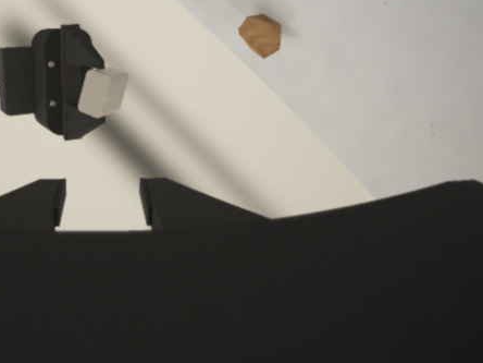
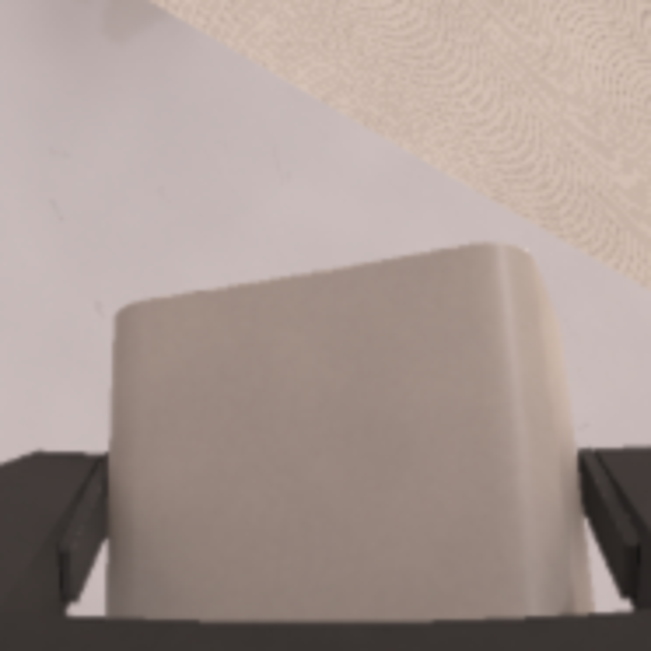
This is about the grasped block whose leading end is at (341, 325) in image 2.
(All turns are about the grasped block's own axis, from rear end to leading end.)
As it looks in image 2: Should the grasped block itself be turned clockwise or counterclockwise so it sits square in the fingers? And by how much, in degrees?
clockwise, 16°
